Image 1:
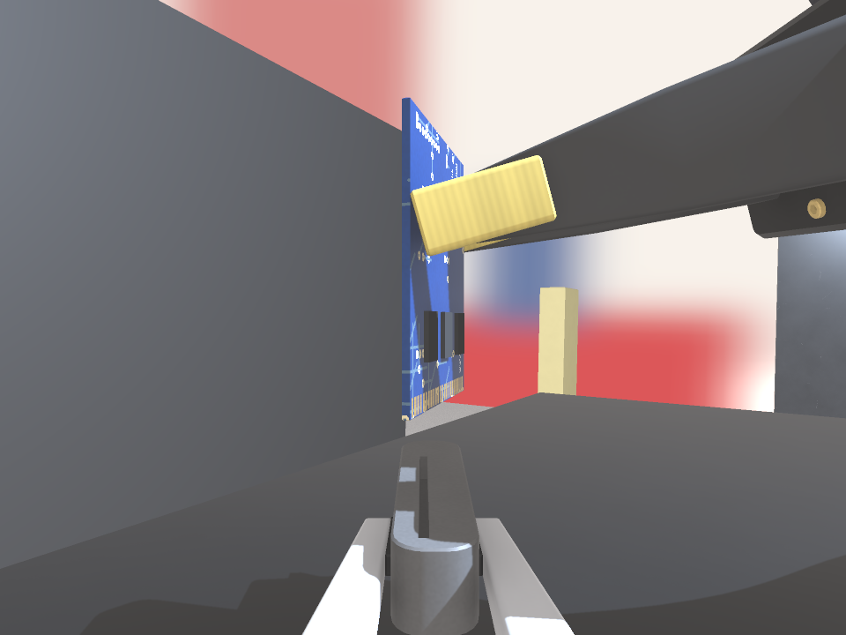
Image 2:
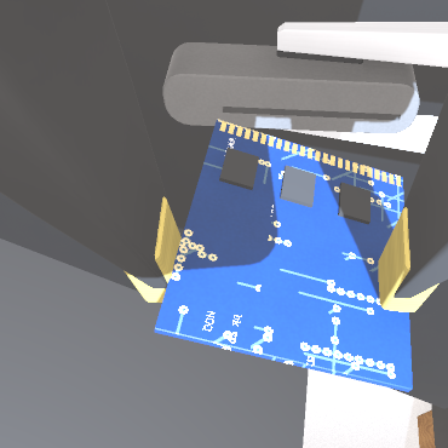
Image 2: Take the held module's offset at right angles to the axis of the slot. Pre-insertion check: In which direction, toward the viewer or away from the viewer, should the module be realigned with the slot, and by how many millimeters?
Away from the viewer, 3 mm
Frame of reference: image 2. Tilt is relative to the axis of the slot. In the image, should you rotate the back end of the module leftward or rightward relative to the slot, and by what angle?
Rightward, 4.3°
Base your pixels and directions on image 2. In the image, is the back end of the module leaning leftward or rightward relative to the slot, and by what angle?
Leftward, 4.3°
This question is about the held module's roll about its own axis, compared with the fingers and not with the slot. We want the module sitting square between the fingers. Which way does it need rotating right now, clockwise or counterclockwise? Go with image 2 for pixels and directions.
It needs rotating counterclockwise, by 15.3°.
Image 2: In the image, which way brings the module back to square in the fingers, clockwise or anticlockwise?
anticlockwise
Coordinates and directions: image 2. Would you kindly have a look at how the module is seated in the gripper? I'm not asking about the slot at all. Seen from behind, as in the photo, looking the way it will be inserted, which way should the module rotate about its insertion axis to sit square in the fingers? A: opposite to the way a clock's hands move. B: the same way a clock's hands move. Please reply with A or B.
A
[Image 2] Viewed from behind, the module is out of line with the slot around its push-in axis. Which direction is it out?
Clockwise
